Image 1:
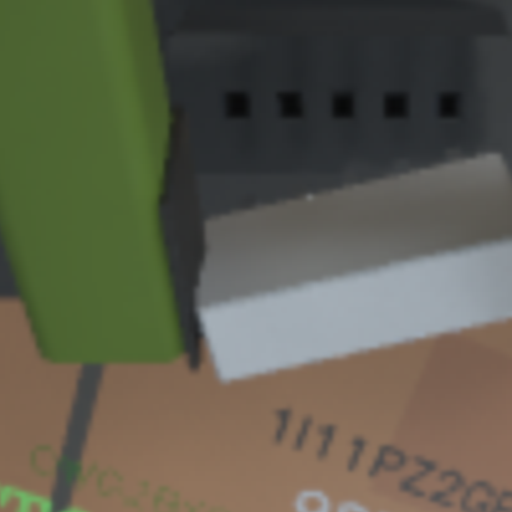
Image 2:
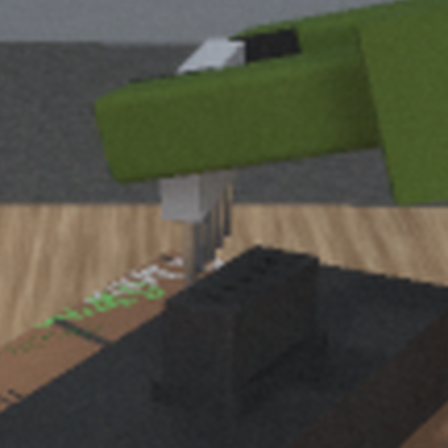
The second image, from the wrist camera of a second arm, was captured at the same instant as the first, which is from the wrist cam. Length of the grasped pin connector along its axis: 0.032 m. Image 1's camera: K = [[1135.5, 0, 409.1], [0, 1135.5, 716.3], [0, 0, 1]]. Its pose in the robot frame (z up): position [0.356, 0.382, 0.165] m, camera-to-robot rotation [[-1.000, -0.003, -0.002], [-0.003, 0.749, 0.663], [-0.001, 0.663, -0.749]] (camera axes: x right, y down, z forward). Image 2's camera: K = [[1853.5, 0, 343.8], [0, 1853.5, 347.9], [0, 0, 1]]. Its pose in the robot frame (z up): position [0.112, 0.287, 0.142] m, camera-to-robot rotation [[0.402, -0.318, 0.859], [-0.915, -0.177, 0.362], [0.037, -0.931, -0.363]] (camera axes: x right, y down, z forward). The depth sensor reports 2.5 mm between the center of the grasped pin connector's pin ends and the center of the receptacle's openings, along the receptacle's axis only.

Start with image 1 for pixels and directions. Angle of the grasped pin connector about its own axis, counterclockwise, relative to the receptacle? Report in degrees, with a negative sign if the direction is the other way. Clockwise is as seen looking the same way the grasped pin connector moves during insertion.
11
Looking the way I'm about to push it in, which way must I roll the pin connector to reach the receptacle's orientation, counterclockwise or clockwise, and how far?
Clockwise, 11°.
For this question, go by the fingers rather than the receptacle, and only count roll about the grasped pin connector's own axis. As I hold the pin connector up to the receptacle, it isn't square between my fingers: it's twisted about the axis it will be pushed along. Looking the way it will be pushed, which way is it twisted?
Counterclockwise
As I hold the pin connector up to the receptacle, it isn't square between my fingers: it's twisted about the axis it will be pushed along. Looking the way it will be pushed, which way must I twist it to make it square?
Clockwise
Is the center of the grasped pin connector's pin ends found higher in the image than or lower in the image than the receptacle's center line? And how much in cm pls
lower, 0.59 cm
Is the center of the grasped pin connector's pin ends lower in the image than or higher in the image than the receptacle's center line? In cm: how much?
lower, 0.59 cm
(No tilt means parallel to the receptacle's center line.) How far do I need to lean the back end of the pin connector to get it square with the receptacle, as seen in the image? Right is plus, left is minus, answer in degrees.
-6°
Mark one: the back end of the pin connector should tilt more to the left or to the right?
left
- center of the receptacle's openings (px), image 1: (342, 106)
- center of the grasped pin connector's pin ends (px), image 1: (350, 179)
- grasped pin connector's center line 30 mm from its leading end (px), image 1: (373, 299)
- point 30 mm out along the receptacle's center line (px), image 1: (324, 209)
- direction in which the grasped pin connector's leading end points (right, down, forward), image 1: [-0.10, -0.66, 0.74]
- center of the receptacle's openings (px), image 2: (244, 278)
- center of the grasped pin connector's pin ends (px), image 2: (209, 258)
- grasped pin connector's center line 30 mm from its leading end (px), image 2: (201, 78)
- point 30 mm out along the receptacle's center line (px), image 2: (247, 93)
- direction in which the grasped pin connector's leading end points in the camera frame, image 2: [0.01, 0.90, 0.44]
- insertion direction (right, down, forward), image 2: [-0.04, 0.93, 0.36]
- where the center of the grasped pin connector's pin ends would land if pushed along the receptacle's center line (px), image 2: (209, 273)
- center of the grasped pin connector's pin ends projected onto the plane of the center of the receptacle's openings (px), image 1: (351, 172)
